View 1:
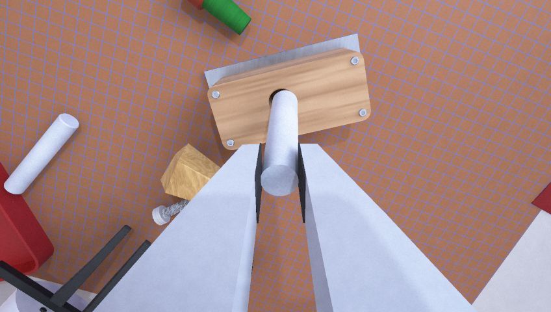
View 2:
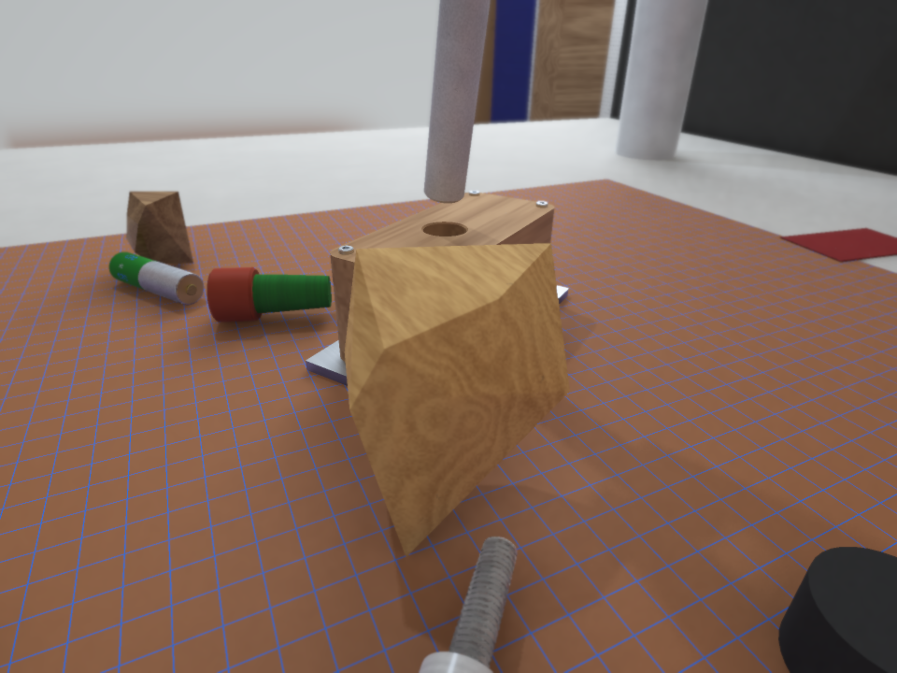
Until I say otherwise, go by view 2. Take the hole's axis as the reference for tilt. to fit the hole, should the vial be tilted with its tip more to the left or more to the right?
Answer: right
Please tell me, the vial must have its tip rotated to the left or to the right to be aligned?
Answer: To the right.
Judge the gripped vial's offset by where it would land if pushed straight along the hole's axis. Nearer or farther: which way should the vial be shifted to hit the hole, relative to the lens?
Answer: Nearer
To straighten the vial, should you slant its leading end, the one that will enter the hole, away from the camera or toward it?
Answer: toward
